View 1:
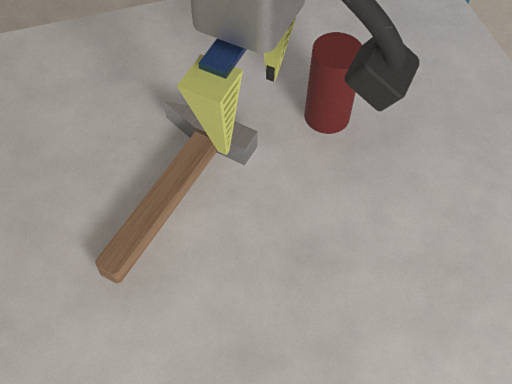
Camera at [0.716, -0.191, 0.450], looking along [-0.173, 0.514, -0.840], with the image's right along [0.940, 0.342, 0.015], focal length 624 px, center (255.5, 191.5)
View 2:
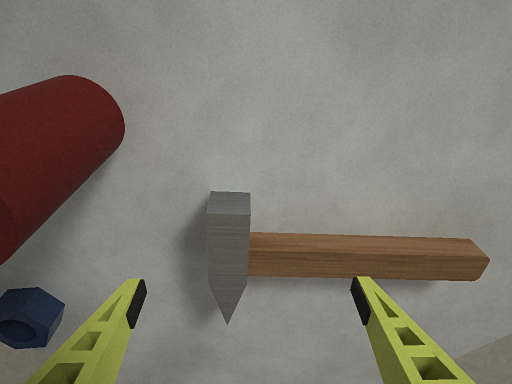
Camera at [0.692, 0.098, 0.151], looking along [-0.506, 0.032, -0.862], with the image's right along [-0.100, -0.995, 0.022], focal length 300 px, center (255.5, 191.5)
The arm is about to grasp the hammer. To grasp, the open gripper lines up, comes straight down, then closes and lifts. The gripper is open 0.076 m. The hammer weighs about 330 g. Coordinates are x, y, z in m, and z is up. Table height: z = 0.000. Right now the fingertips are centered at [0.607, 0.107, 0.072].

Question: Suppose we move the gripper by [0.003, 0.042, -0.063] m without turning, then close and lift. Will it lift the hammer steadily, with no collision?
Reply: No
